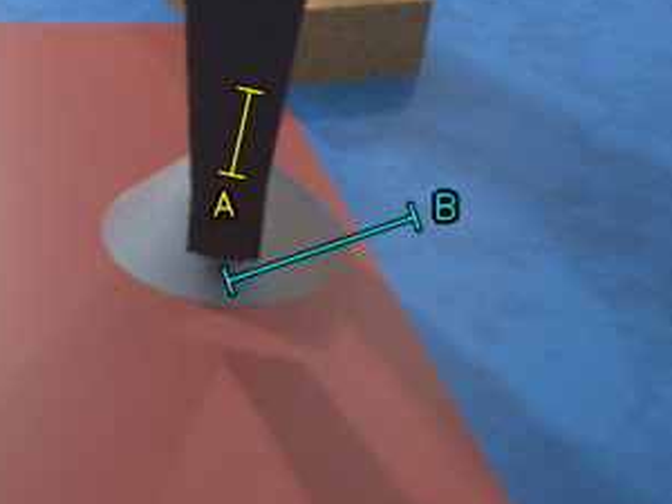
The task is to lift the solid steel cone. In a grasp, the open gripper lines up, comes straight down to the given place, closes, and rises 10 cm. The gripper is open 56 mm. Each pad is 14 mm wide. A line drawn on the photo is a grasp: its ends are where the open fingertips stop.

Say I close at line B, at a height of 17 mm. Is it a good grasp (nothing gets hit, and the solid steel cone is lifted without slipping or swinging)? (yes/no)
no
